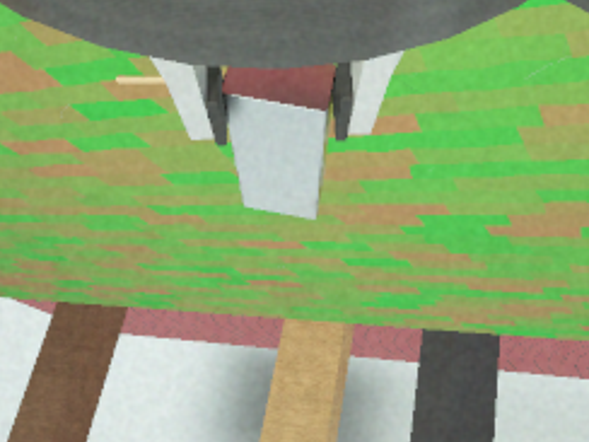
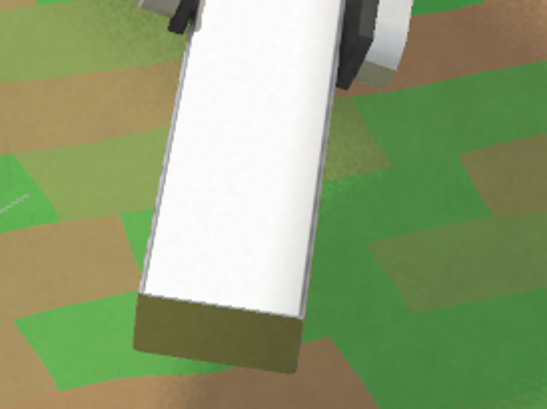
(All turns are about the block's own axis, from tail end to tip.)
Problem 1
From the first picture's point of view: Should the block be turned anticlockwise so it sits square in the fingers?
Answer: Yes
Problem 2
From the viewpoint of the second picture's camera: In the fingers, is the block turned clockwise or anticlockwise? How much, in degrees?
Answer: Anticlockwise, 14°
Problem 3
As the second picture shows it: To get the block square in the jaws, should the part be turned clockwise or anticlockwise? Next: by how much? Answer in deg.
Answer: Clockwise, 14°
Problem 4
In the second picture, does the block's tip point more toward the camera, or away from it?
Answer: Toward
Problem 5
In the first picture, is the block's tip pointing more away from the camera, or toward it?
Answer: Away
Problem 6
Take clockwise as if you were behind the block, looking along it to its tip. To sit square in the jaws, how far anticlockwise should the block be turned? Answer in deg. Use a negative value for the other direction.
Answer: +14
